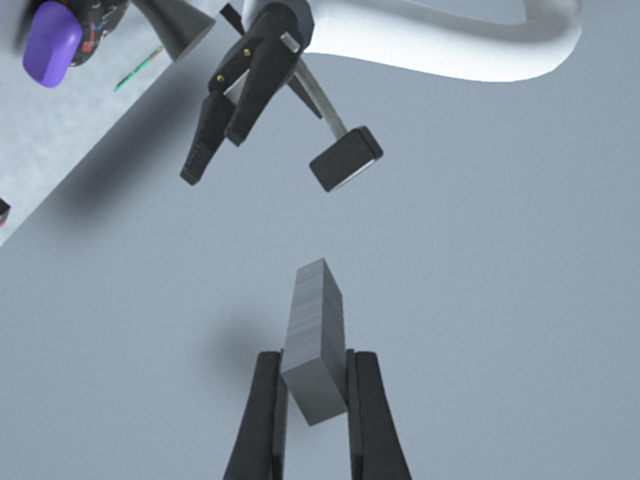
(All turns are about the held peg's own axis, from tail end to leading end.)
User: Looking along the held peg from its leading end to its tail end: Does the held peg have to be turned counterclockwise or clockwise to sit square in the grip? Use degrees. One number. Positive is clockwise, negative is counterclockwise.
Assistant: -25.5

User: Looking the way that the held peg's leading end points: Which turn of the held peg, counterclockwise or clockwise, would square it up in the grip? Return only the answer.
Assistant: Clockwise

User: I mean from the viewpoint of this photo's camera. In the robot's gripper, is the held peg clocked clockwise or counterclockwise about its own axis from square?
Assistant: Counterclockwise
